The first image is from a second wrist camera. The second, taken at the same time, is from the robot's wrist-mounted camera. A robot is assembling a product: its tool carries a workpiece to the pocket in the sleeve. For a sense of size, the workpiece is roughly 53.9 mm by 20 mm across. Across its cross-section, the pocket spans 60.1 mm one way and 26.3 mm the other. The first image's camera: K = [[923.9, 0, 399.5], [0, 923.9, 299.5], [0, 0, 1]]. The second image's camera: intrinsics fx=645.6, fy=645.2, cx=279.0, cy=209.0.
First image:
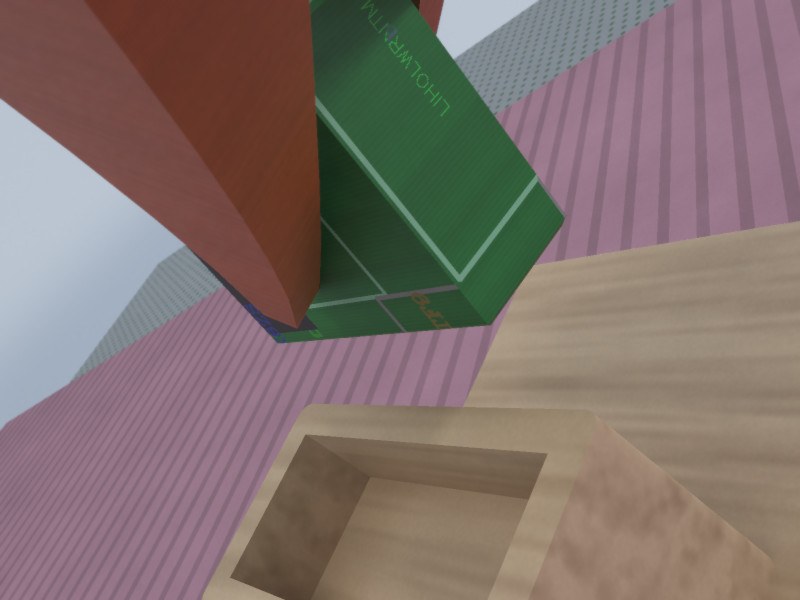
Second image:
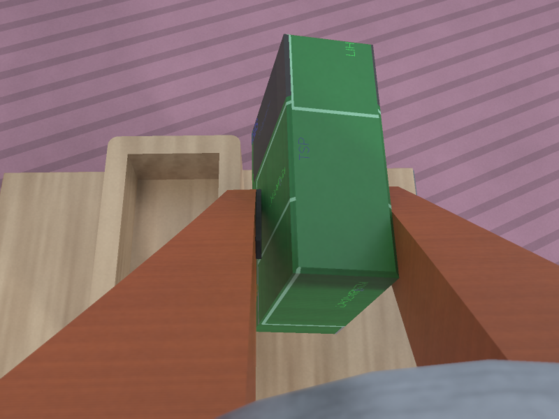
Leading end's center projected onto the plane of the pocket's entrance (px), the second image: [289, 245]
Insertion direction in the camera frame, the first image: [0.71, 0.56, 0.43]
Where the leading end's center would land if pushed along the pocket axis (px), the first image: [455, 329]

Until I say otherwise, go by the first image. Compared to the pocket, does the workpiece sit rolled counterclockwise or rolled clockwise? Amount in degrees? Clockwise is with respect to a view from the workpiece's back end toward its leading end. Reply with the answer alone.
Counterclockwise, 1°

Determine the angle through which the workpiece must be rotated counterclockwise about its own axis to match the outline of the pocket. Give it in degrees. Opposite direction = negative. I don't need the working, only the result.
-1
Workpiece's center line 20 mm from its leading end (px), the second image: [310, 194]
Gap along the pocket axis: 10.4 mm

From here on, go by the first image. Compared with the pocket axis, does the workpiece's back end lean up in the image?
Yes

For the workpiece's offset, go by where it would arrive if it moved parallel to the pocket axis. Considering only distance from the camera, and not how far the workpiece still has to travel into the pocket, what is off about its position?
It is too far from the camera

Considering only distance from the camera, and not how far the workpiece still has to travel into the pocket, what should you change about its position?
Move it closer to the camera

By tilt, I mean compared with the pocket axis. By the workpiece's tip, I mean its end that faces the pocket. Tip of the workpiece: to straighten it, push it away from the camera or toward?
Away

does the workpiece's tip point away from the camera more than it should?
no
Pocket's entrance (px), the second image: [167, 250]
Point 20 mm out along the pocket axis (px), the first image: [253, 455]
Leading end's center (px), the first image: [407, 291]
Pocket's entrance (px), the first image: [364, 525]
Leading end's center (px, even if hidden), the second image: [290, 229]
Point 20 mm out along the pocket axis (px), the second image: [155, 217]
